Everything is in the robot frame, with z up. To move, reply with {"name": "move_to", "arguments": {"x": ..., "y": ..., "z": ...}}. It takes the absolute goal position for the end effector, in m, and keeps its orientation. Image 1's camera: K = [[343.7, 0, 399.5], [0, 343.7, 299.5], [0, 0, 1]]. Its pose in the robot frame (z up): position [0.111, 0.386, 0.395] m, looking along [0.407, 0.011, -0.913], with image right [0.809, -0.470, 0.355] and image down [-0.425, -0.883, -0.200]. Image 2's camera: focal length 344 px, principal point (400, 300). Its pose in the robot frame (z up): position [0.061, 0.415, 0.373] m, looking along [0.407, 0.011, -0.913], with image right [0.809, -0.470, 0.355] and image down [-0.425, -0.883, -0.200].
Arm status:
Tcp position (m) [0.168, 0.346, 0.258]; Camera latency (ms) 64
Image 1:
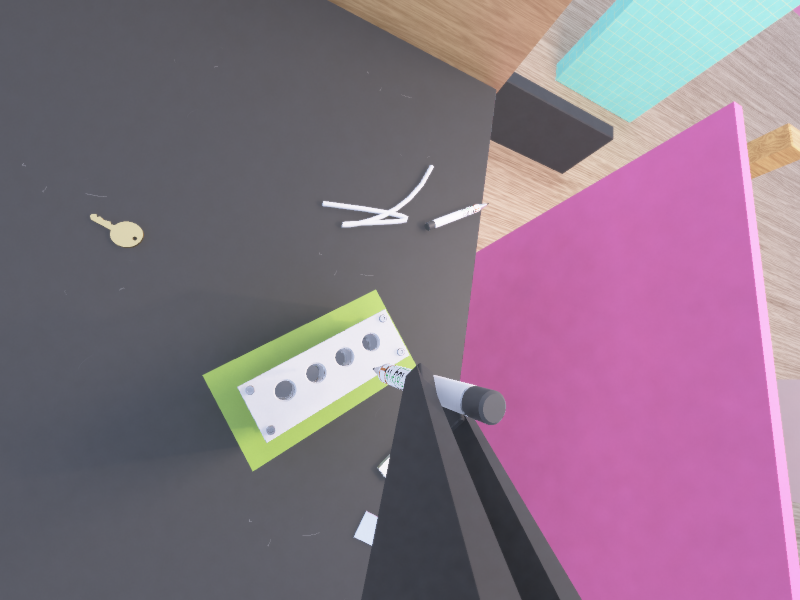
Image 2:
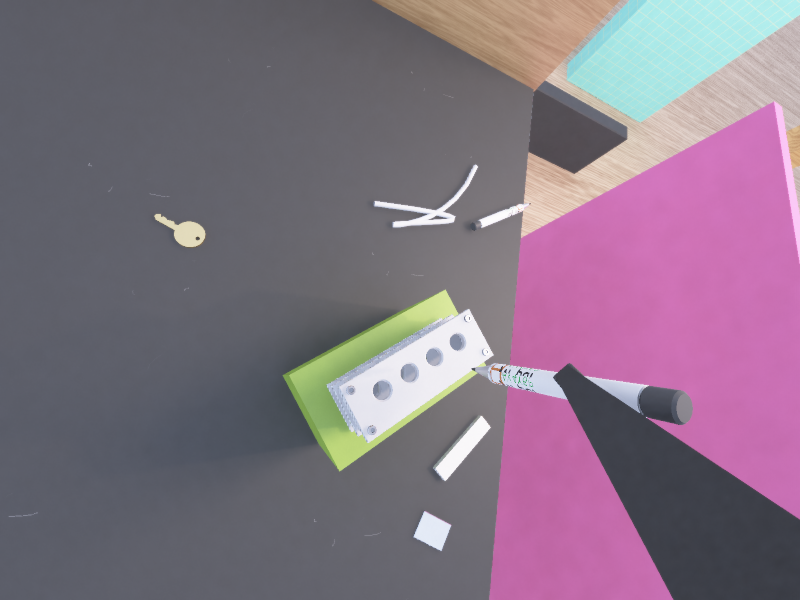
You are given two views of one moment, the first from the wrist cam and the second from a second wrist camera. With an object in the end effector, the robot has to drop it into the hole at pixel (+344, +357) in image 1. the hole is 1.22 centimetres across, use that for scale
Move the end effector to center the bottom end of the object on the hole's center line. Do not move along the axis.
{"name": "move_to", "arguments": {"x": 0.160, "y": 0.360, "z": 0.258}}
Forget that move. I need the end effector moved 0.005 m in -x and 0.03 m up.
{"name": "move_to", "arguments": {"x": 0.163, "y": 0.346, "z": 0.288}}
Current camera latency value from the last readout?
64 ms
